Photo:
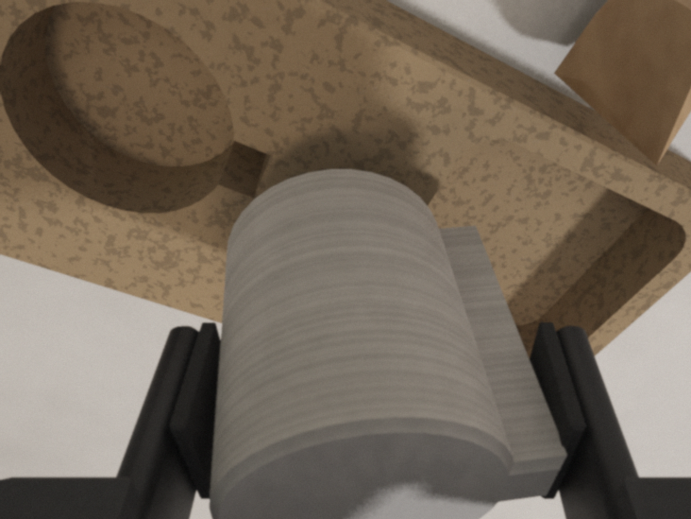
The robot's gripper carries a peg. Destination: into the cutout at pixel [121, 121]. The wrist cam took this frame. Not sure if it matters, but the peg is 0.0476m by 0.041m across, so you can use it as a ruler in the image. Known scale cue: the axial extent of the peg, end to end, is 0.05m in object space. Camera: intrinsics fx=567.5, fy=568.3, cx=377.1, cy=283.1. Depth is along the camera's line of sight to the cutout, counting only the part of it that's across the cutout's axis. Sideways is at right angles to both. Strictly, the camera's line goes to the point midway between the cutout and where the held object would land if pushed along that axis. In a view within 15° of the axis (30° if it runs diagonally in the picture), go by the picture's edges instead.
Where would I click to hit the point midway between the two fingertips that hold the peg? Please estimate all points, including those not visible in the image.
(377, 360)
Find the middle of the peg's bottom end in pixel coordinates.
(335, 254)
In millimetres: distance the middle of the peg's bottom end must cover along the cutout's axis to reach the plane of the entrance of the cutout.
12.1 mm
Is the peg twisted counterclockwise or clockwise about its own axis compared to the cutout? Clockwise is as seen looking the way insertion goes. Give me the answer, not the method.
Counterclockwise
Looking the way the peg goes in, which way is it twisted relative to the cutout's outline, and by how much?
Counterclockwise, 26°
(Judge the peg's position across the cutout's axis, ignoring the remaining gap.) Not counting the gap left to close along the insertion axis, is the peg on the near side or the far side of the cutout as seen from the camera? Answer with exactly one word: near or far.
far
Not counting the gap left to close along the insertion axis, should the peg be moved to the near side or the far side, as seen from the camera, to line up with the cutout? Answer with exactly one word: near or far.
near
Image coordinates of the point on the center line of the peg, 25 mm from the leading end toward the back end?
(348, 357)
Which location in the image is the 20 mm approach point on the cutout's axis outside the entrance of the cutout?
(78, 179)
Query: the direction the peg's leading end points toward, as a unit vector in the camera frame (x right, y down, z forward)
[-0.14, -0.71, 0.69]
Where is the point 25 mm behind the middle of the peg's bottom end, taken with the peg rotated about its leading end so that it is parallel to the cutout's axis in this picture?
(327, 352)
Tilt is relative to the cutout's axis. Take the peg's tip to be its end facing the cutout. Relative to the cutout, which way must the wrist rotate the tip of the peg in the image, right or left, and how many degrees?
Right, 9 degrees
